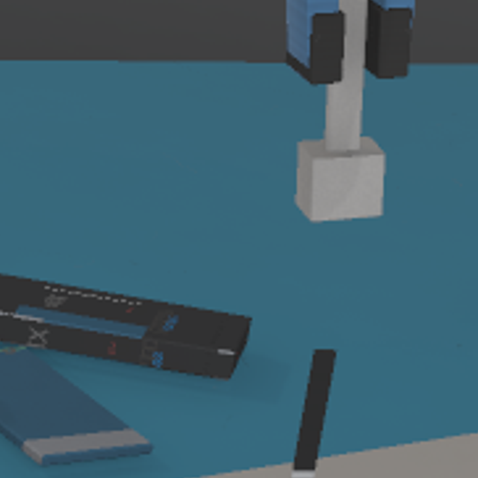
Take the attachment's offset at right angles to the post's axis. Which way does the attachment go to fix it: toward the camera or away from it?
Toward the camera, 11.2 mm.

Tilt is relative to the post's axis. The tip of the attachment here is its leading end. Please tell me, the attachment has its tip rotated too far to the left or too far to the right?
Too far to the right.

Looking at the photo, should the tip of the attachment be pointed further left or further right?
It should be pointed further left.

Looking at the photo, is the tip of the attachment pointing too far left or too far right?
It's pointing too far right.

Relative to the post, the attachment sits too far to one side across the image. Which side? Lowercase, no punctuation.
left

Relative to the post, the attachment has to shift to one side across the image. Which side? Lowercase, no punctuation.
right

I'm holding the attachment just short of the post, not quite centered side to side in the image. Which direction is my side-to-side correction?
Rightward.

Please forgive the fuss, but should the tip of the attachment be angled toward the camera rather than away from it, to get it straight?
Yes
